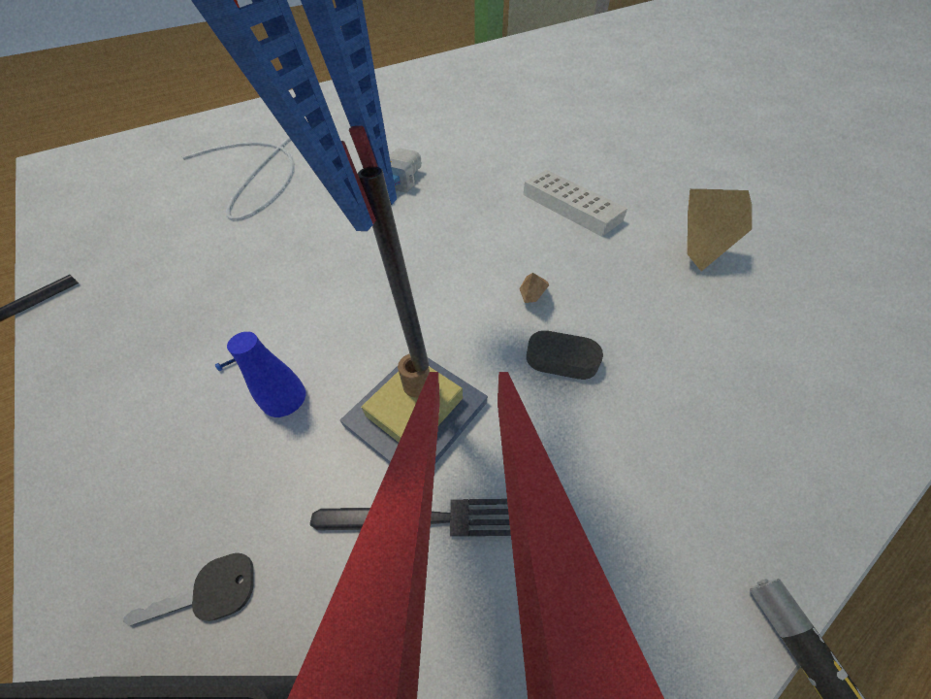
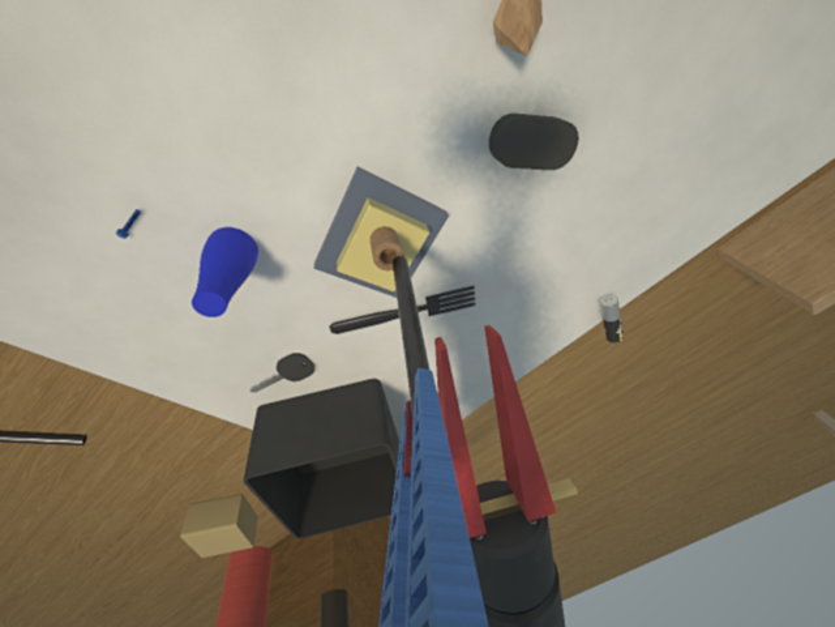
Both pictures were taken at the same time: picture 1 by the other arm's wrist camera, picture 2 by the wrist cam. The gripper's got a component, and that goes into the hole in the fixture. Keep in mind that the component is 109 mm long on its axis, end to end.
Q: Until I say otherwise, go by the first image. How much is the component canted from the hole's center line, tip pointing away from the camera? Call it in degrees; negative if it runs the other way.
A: -2

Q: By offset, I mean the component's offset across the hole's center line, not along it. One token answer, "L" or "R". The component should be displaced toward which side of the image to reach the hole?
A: L

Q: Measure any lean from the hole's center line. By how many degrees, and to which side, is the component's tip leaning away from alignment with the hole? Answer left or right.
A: 3 degrees, right

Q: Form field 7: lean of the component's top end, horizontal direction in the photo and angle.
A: Left, 3°

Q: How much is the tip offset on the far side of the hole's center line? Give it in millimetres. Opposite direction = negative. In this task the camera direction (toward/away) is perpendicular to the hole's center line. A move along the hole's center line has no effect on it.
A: -3.9
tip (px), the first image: x=421, y=364
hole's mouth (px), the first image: x=413, y=364
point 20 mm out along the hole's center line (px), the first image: x=408, y=342
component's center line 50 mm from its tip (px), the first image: x=403, y=298
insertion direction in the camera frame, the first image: [0.02, 0.60, 0.80]
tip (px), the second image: x=400, y=263
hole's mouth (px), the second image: x=388, y=257
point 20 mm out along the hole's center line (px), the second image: x=393, y=276
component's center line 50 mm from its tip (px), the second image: x=409, y=318
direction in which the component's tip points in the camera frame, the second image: [-0.12, -0.60, 0.79]
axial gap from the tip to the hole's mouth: 3.7 mm
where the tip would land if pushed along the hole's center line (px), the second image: x=399, y=259
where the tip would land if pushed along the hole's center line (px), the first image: x=421, y=368

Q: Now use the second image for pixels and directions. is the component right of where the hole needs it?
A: yes

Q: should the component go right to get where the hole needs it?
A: no
